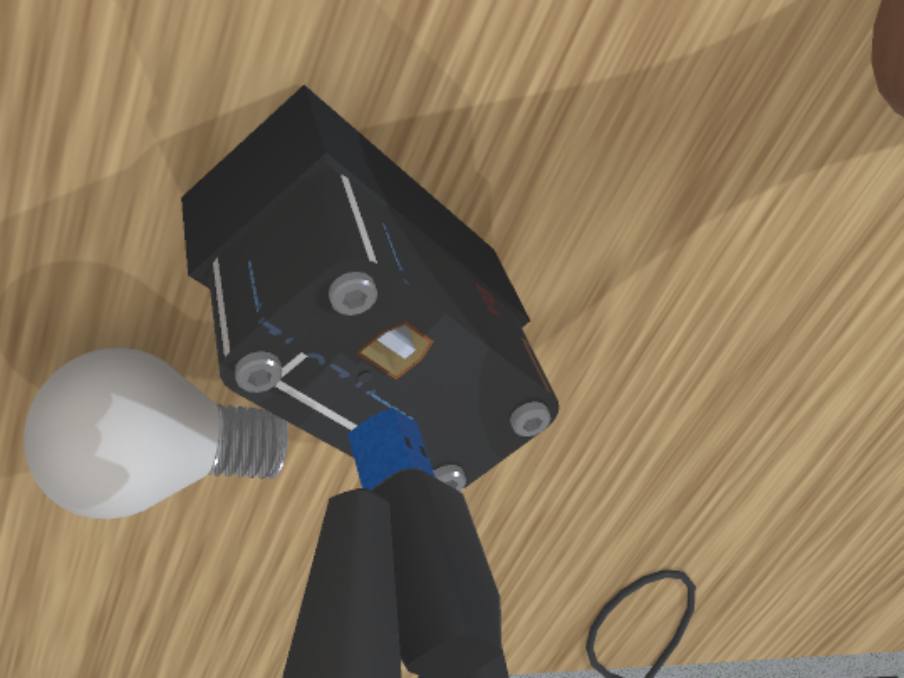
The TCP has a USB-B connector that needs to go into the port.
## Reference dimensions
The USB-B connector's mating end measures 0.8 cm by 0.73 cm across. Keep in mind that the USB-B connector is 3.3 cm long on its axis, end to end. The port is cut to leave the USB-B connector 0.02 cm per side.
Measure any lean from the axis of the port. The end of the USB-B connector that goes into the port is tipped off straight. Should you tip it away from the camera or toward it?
away

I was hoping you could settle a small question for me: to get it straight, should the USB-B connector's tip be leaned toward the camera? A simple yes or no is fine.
No

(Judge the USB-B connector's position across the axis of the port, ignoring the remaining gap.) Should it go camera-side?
Yes.

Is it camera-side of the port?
No.

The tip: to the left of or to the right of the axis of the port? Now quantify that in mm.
left, 5 mm

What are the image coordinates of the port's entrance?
(398, 349)

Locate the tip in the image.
(384, 428)

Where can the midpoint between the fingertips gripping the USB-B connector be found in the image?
(409, 520)

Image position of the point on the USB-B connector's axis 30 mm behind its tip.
(447, 634)

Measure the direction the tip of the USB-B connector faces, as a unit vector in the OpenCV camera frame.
[-0.26, -0.62, 0.74]

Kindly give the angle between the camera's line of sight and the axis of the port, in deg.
47 degrees

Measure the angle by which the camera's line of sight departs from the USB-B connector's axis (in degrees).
55 degrees

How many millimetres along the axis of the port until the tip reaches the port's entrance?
10 mm

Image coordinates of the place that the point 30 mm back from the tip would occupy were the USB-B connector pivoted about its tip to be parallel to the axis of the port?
(442, 628)

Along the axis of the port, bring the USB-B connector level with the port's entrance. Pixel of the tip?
(368, 374)
